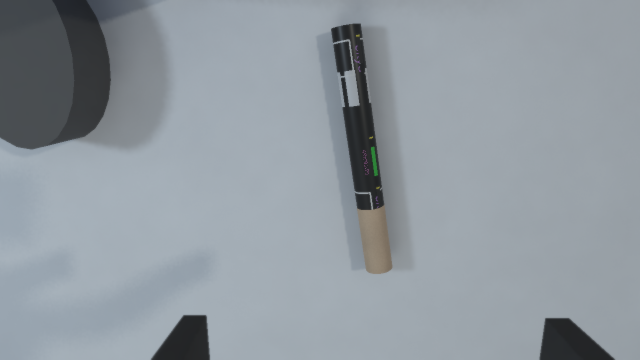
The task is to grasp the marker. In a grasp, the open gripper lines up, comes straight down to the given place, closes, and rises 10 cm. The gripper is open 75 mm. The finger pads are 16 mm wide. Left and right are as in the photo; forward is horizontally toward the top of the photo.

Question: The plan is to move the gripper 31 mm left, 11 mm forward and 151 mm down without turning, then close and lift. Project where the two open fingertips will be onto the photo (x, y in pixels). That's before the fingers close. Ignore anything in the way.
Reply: [227, 164] and [357, 164]

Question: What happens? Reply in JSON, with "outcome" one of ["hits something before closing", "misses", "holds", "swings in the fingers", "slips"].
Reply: {"outcome": "hits something before closing"}

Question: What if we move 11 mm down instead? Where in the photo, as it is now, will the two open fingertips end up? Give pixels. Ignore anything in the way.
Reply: [221, 318] and [519, 321]

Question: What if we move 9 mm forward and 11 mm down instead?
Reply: [218, 285] and [524, 287]

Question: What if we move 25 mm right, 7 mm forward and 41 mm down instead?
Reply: [320, 246] and [558, 247]

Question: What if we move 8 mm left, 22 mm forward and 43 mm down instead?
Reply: [217, 199] and [455, 199]

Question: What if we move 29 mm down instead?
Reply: [236, 283] and [491, 285]

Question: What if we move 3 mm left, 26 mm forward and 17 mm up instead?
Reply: [153, 275] and [588, 278]

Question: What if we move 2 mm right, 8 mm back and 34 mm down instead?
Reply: [246, 300] and [488, 302]
